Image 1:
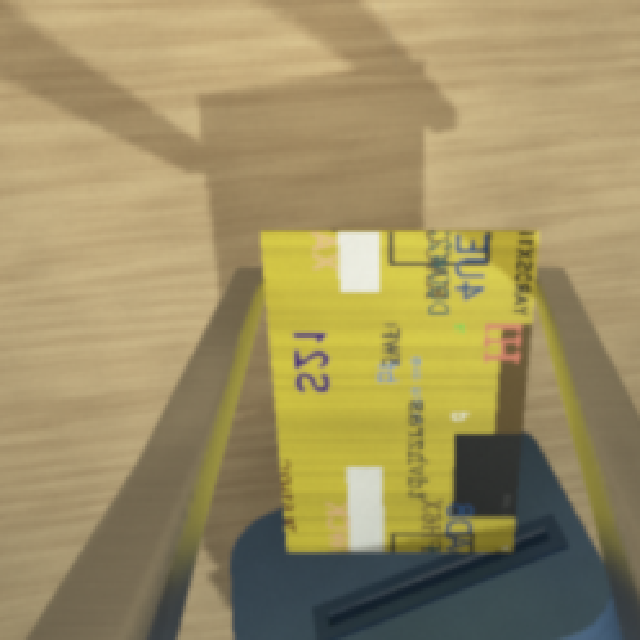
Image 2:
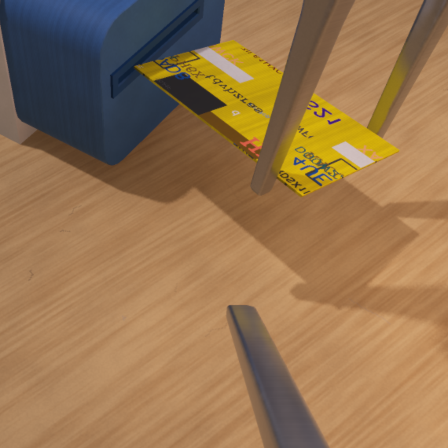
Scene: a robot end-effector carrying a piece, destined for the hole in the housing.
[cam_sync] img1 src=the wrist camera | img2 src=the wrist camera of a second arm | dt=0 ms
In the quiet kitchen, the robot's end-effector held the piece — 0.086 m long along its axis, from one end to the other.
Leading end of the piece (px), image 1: [399, 551]
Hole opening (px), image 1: [438, 576]
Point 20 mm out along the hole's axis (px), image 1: [416, 521]
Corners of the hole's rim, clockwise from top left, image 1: [328, 614], [544, 529], [548, 538], [330, 624]
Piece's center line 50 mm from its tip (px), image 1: [399, 382]
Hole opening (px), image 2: [160, 44]
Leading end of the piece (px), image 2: [185, 53]
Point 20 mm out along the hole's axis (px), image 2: [204, 62]
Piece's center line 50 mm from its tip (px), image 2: [276, 117]
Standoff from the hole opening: 8 mm
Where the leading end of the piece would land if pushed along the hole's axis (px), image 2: [169, 46]
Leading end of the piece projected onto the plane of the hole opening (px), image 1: [408, 571]

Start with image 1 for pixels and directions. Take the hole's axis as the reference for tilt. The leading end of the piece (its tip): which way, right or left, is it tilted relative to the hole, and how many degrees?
Left, 16.4°

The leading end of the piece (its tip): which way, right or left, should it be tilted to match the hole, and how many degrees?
Right, 16.4°

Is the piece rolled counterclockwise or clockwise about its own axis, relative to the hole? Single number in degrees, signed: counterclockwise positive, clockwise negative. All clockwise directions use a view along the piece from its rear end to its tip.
-12.5

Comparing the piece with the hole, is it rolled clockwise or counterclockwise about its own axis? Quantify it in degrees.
Clockwise, 12.5 deg

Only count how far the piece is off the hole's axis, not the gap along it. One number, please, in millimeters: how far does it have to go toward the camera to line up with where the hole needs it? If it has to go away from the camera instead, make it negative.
+5 mm

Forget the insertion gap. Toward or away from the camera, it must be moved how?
Toward the camera
